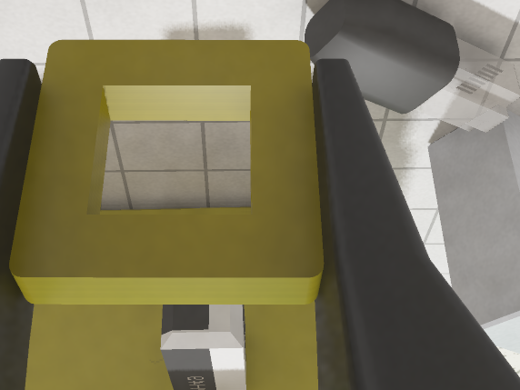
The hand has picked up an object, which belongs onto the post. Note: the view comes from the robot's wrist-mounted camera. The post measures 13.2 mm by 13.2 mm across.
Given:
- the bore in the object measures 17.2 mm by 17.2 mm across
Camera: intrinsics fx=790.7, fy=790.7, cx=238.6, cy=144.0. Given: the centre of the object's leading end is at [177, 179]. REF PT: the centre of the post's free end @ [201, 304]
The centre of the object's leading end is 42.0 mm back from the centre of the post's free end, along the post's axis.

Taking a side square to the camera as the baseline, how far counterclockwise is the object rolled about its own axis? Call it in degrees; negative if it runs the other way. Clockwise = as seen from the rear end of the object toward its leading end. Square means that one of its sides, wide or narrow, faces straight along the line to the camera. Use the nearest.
-8

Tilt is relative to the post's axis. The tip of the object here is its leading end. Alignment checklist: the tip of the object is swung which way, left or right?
left

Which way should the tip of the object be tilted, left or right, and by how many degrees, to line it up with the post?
Right, 2 degrees

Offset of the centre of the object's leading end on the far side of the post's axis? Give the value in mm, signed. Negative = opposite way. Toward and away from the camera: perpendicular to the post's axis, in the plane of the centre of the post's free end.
-1.8

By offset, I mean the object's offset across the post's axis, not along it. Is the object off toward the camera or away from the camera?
toward the camera

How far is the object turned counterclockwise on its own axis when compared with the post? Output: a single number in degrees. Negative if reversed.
-1

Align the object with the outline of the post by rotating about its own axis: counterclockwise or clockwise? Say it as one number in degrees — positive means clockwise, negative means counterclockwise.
-1

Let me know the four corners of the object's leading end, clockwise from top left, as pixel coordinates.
[60, 75], [304, 76], [318, 305], [22, 305]

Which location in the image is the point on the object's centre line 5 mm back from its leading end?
[174, 156]

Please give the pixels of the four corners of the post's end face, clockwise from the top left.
[174, 279], [229, 278], [230, 331], [172, 332]

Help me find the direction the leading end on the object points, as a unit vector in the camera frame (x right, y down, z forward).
[0.00, 0.57, 0.82]

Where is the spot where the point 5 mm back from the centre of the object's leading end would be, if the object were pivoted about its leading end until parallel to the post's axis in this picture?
[173, 156]

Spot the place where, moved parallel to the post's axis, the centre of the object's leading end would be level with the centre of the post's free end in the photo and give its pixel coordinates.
[201, 315]
